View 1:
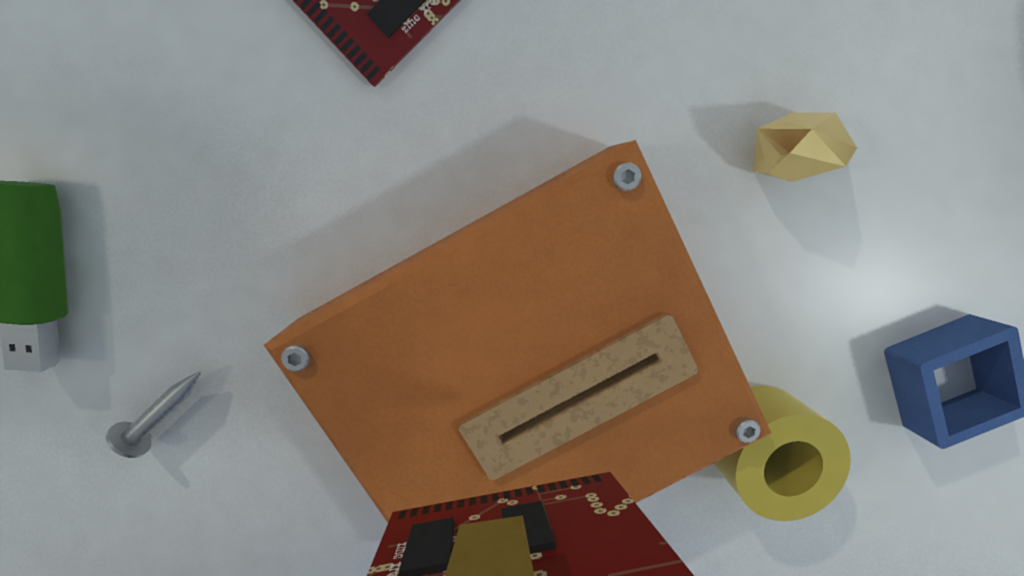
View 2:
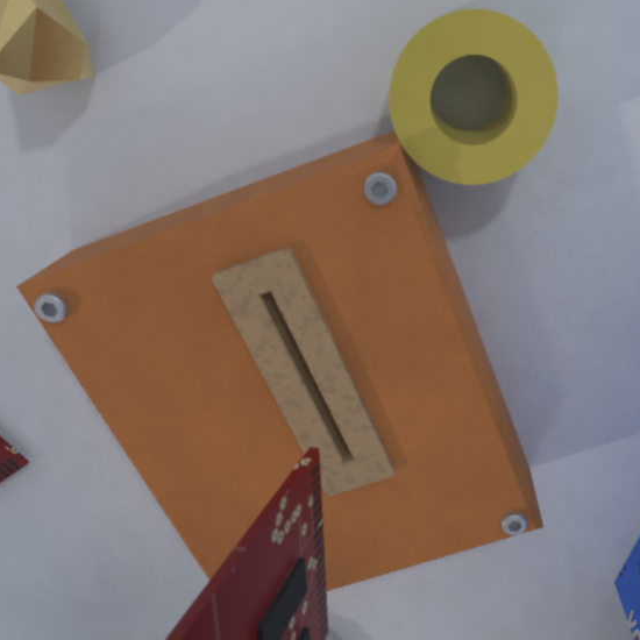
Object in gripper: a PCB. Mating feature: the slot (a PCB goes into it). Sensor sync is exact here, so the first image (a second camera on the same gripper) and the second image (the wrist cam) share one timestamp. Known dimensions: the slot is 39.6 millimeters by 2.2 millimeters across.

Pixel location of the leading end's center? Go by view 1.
(503, 495)

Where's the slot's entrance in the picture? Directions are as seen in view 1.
(579, 399)

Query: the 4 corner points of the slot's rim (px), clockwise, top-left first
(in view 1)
(498, 437), (656, 353), (660, 361), (502, 445)

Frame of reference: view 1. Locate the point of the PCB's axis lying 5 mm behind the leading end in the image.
(505, 506)

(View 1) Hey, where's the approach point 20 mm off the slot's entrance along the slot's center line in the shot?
(598, 445)

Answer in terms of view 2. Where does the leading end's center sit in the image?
(320, 544)

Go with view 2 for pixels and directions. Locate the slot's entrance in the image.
(309, 382)

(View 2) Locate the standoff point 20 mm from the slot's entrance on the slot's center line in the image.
(290, 442)

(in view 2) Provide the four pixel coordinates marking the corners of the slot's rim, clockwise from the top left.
(259, 296), (270, 292), (353, 460), (343, 463)

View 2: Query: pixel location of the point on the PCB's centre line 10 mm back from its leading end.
(296, 585)

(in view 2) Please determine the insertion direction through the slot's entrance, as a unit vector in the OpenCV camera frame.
[-0.03, -0.39, 0.92]

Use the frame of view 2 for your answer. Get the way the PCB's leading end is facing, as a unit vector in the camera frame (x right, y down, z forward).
[0.21, -0.33, 0.92]

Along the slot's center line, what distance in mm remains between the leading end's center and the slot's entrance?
23.8 mm

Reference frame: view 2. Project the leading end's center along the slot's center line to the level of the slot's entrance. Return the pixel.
(336, 461)

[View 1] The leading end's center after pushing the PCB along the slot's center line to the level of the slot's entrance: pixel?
(499, 431)

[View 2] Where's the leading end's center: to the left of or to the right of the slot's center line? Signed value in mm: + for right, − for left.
9.1

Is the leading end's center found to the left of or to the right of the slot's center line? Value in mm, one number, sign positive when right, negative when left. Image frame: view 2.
9.1

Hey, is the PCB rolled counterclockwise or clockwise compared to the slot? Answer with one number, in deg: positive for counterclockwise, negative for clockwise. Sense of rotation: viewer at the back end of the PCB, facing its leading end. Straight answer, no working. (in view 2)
-20.6

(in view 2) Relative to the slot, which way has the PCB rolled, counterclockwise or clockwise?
clockwise

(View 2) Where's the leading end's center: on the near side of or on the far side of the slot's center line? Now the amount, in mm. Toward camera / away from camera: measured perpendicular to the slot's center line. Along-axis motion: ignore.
far side, 16.6 mm

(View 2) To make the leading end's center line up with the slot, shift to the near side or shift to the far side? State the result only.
near side

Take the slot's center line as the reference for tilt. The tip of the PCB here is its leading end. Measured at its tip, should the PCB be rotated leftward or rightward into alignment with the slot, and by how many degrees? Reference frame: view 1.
Rightward, 4.0°
